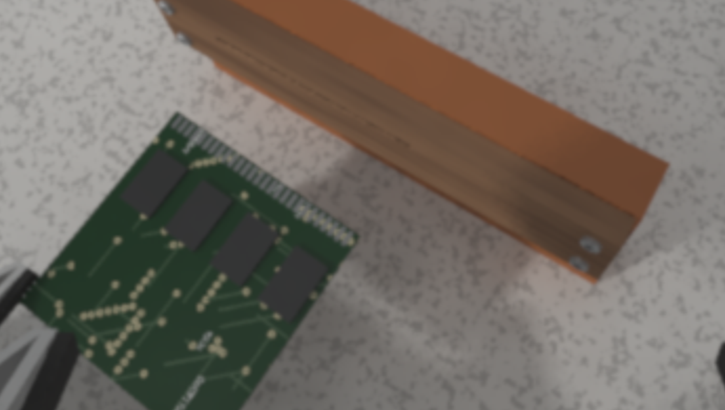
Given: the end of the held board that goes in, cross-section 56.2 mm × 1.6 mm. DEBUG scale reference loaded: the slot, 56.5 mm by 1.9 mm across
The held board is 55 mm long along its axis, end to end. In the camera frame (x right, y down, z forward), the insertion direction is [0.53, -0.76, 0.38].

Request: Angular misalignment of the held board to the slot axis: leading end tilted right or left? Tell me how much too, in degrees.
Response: Right, 1 degree

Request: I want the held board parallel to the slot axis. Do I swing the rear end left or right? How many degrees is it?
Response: Right, 1 degree

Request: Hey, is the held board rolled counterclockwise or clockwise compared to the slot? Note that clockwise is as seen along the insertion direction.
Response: Clockwise

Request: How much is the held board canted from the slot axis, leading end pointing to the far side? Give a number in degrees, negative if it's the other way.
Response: -5

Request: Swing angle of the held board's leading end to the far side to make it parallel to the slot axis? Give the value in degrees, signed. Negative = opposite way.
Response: 5

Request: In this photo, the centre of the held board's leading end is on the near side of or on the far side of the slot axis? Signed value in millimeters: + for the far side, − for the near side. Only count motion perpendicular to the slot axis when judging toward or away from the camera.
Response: 7.9

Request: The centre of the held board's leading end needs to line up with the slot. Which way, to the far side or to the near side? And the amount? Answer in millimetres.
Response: Near side, 7.9 mm

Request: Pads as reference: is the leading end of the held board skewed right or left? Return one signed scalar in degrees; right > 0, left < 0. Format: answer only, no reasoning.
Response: 3
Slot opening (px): (308, 90)
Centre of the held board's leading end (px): (265, 171)
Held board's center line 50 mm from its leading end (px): (125, 355)
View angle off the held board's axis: 84 degrees
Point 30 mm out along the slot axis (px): (231, 192)
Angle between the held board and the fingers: 7 degrees
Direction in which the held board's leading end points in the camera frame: [0.56, -0.77, 0.30]
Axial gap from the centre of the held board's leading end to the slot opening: 20.2 mm
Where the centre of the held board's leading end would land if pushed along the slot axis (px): (314, 106)
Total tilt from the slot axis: 5 degrees
